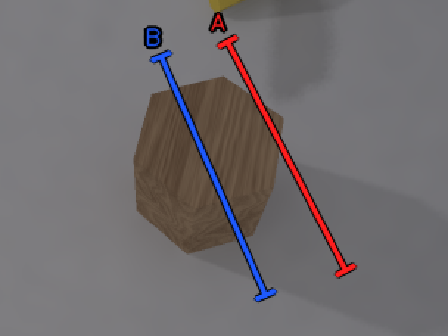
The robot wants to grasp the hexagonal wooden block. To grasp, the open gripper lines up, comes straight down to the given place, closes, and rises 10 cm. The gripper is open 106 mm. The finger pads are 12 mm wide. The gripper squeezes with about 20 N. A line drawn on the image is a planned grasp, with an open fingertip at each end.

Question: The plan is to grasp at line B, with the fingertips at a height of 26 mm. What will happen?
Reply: It's held firmly, and lifts cleanly.
